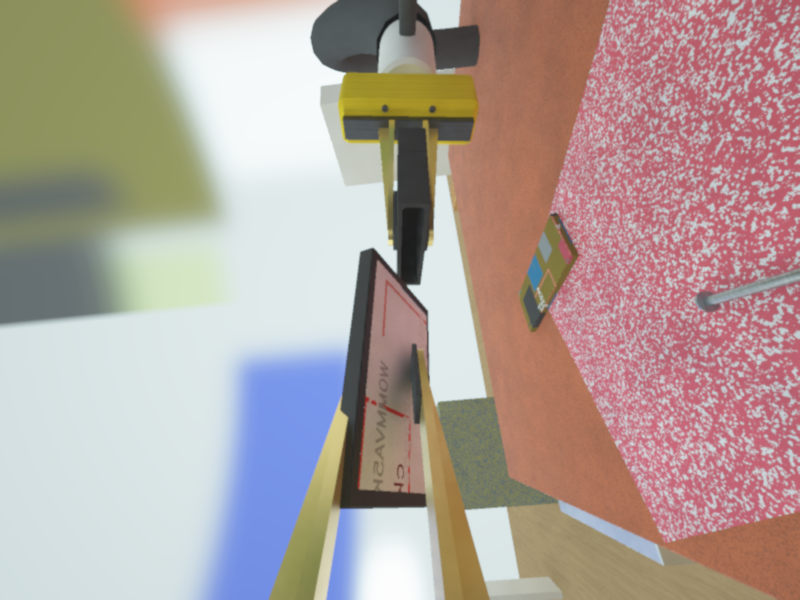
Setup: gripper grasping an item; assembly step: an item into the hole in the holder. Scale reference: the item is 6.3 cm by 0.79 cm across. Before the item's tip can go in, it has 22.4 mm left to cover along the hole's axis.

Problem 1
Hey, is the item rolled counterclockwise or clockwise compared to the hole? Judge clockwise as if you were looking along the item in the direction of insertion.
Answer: Counterclockwise
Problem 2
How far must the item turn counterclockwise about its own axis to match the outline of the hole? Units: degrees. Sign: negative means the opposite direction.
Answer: -28
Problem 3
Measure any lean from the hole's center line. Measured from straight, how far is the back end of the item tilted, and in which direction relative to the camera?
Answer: 2°, toward the camera
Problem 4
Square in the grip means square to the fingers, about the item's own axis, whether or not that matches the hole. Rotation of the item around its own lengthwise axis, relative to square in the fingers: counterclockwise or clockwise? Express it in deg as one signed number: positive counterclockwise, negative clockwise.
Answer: 29
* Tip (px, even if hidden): (398, 284)
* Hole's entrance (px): (410, 251)
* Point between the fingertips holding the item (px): (389, 355)
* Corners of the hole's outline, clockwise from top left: (402, 207), (425, 207), (417, 283), (400, 283)
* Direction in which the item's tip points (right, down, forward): [0.03, -0.85, 0.53]
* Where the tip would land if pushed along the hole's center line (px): (398, 251)
